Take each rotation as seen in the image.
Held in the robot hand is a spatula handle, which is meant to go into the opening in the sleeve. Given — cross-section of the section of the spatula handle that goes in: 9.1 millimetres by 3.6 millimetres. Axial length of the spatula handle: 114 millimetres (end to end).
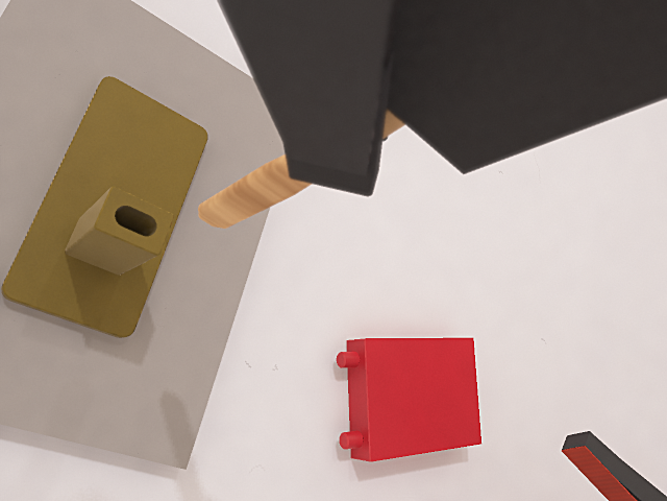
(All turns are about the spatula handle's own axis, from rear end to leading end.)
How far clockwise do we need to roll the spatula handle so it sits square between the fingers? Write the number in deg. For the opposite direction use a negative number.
-7

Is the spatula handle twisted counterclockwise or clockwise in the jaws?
clockwise
